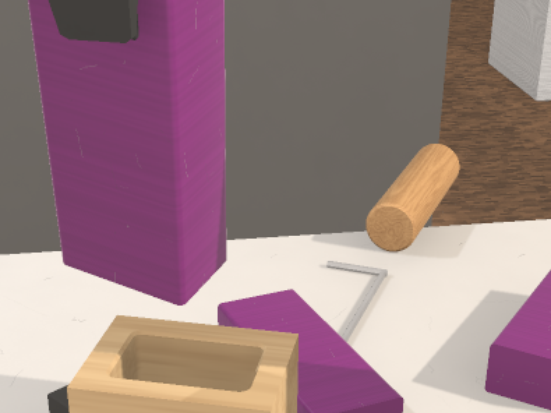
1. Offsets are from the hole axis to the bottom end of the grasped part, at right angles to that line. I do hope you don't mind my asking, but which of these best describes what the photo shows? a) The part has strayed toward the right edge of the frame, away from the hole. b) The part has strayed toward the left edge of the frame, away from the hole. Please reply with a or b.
b
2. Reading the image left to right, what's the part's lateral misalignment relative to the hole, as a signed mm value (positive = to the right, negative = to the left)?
-9 mm
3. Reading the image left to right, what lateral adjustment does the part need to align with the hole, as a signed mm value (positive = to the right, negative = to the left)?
+9 mm
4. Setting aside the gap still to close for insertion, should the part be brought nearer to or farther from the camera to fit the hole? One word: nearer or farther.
nearer
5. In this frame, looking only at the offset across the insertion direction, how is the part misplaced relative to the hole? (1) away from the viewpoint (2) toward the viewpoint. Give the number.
1
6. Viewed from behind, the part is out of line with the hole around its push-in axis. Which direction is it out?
Clockwise
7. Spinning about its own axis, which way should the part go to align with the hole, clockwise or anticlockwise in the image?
It should go anticlockwise.
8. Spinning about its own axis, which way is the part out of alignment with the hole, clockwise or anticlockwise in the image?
It's out clockwise.
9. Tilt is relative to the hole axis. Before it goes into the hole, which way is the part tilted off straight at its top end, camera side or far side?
Camera side
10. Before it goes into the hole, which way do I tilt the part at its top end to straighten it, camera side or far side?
Far side
